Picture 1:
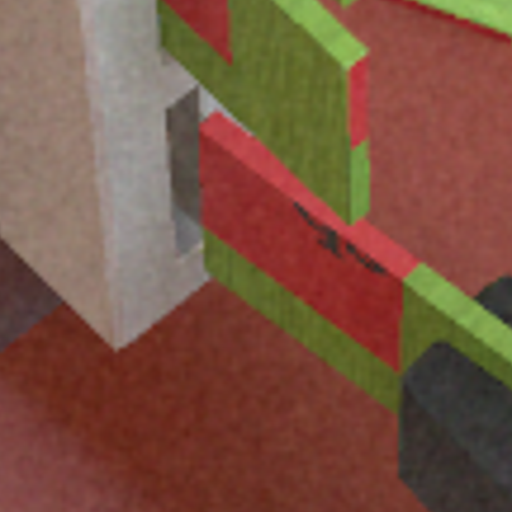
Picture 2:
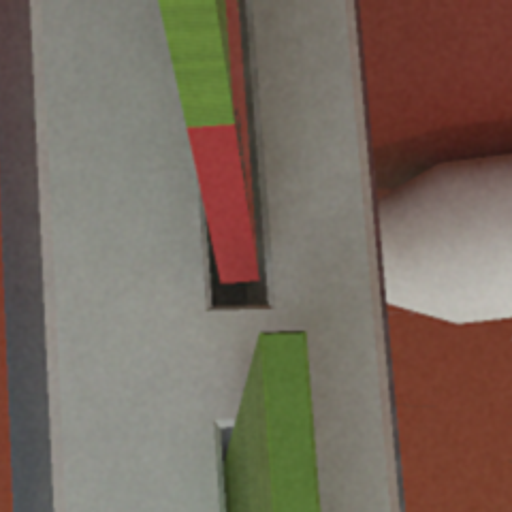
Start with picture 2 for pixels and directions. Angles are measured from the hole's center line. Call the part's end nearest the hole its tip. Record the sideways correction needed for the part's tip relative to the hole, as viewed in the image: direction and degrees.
Left, 8°
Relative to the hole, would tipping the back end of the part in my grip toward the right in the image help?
Yes
